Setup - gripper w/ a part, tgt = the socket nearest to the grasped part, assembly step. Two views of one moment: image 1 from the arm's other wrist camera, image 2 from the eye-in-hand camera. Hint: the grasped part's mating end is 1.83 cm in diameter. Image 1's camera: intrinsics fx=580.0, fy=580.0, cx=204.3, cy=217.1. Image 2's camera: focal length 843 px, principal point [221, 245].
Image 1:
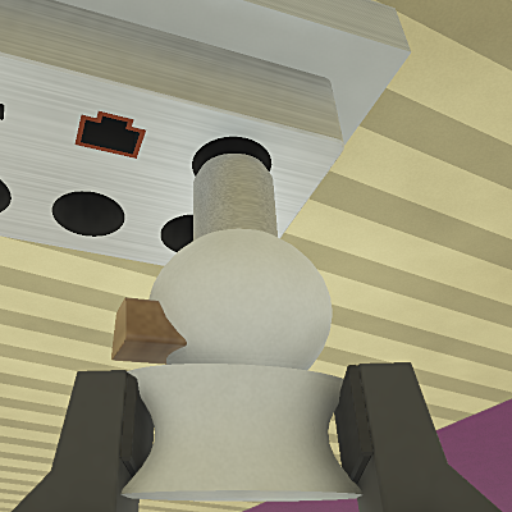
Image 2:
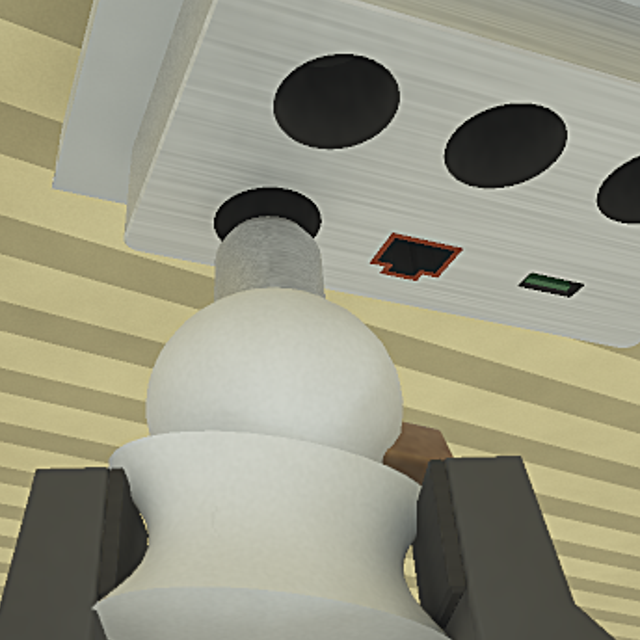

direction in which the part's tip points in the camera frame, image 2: [0.02, -0.67, 0.74]
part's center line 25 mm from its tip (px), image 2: [271, 358]
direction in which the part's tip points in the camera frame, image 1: [-0.01, -0.87, 0.49]

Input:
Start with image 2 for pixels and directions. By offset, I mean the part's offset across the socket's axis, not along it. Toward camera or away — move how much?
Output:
2 mm toward the camera.
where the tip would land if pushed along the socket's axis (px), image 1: [232, 159]

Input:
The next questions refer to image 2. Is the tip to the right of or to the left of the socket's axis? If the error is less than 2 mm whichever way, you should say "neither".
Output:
neither
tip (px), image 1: [232, 172]
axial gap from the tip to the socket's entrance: 4 mm
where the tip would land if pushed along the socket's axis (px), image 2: [266, 230]
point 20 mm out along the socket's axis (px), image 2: [271, 318]
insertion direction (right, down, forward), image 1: [0.00, -0.78, 0.63]

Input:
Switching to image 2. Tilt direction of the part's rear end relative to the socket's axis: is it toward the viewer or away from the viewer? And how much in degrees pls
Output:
9° toward

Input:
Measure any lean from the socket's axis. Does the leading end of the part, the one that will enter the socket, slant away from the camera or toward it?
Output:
away
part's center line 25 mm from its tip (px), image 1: [237, 271]
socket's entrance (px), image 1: [231, 165]
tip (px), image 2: [267, 249]
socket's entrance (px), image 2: [267, 223]
